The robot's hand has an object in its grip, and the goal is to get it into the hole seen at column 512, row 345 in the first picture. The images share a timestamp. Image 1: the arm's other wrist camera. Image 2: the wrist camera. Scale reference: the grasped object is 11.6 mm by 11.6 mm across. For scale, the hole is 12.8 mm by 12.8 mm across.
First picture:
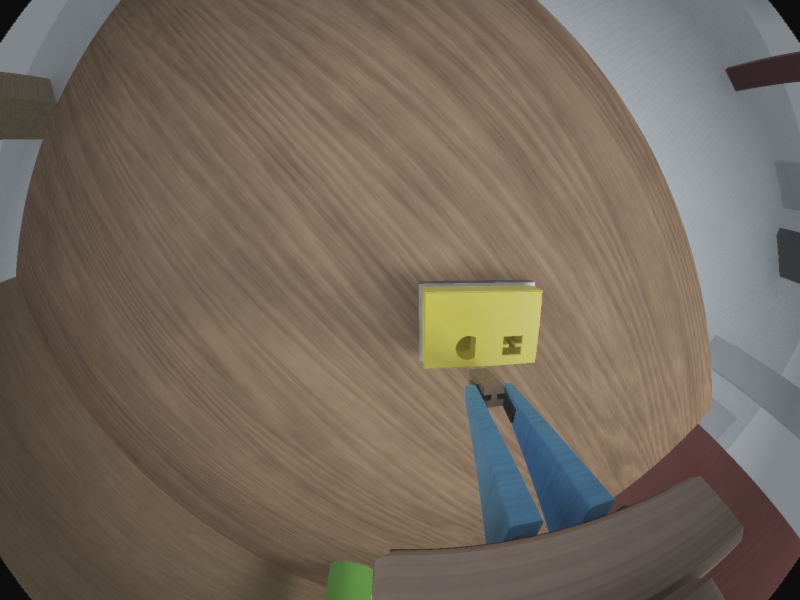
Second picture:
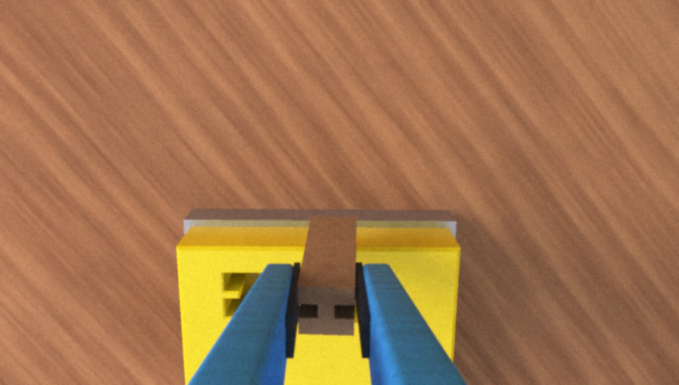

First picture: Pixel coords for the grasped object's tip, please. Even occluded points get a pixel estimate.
[477, 377]
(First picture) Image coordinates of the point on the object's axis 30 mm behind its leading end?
[492, 395]
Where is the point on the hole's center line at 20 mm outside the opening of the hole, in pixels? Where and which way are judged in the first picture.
[523, 358]
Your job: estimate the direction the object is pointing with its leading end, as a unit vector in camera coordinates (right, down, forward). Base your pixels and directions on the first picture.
[-0.03, -0.08, 1.00]
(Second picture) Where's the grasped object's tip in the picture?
[333, 237]
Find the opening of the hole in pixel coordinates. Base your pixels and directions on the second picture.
[247, 295]
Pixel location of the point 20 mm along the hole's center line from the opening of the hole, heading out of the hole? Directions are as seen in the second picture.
[235, 331]
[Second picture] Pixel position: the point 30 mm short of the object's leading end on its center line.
[326, 302]
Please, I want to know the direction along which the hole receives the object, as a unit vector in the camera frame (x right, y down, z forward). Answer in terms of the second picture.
[-0.01, -0.26, 0.97]
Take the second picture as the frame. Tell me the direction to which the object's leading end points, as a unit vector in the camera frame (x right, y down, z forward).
[0.04, -0.39, 0.92]
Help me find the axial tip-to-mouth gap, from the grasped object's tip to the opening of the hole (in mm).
4.8 mm
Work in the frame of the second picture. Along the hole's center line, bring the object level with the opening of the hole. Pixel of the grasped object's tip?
[333, 231]
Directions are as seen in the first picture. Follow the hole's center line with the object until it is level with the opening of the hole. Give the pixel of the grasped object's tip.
[475, 373]
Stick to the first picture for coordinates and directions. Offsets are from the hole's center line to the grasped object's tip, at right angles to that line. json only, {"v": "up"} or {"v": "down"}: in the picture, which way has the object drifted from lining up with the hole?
{"v": "down"}
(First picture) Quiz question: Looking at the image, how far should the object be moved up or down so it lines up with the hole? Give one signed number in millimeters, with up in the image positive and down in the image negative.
+19.0 mm
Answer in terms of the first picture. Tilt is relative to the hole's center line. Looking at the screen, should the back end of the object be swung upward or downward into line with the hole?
downward
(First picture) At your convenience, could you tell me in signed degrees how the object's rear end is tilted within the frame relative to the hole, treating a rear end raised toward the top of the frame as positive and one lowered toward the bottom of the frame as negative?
+8.1°
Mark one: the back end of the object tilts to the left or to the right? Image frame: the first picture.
right
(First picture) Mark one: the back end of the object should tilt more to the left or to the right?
left
